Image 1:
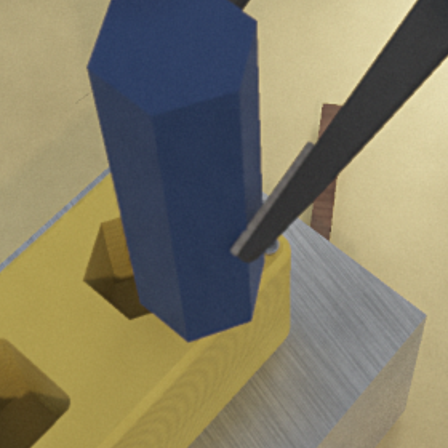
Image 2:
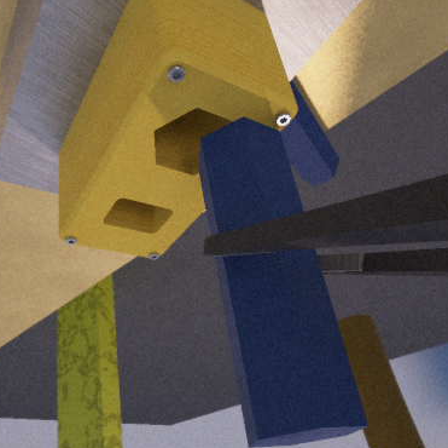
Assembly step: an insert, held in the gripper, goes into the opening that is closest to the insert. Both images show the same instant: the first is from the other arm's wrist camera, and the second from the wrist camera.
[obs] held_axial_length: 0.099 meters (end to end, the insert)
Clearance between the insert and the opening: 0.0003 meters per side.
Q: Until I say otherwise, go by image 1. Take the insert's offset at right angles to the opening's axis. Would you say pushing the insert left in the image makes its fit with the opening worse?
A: No
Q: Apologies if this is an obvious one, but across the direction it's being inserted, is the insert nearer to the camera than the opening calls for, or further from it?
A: nearer
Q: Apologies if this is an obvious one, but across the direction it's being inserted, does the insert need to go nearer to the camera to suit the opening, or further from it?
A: further
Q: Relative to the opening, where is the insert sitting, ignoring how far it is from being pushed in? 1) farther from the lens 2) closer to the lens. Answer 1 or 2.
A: 2
